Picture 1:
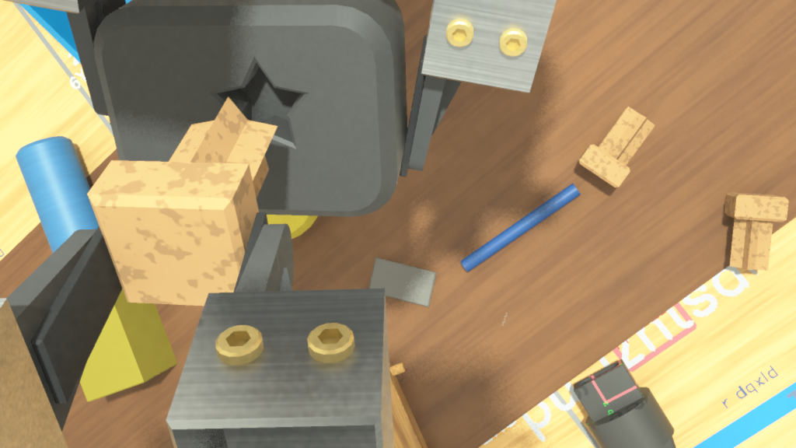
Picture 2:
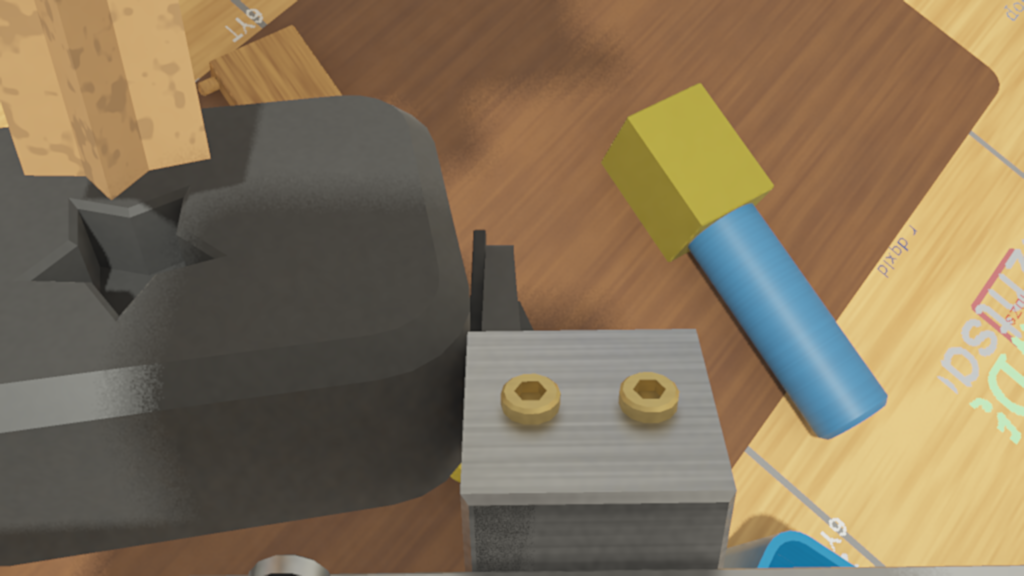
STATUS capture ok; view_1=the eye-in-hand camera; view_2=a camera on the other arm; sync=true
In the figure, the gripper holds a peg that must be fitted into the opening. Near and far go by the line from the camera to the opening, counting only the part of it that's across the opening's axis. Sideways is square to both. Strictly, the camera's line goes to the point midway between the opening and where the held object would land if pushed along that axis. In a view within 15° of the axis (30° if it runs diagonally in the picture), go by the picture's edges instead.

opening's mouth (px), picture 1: (261, 108)
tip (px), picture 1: (236, 137)
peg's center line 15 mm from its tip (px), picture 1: (206, 195)
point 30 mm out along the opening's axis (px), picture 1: (200, 196)
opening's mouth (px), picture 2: (124, 245)
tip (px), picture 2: (122, 152)
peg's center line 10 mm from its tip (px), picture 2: (89, 30)
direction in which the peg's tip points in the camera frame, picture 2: [-0.01, 0.80, 0.60]
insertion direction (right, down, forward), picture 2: [-0.02, 0.70, 0.71]
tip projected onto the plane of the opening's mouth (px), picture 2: (147, 231)
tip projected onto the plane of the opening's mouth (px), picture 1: (251, 116)

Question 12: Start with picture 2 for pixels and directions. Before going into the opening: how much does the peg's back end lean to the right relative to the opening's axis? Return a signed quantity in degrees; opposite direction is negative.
+3

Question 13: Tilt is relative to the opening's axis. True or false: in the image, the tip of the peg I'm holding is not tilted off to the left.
False

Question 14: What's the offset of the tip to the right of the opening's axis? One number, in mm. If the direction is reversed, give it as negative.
+2.1

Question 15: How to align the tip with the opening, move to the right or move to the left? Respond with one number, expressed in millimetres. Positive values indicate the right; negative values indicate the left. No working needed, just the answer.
-2.1

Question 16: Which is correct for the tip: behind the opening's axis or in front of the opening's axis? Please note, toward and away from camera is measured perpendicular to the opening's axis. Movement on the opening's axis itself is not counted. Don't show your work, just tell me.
behind

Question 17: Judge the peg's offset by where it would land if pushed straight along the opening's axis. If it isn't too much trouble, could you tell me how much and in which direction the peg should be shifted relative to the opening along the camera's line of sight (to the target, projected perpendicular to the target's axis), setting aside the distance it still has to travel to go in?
0.9 mm toward the camera

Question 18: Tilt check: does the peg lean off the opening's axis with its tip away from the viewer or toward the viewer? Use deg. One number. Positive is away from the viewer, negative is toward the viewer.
-8

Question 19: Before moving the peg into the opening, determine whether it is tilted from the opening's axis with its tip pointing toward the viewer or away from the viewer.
toward

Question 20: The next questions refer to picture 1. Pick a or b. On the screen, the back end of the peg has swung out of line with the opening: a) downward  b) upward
a
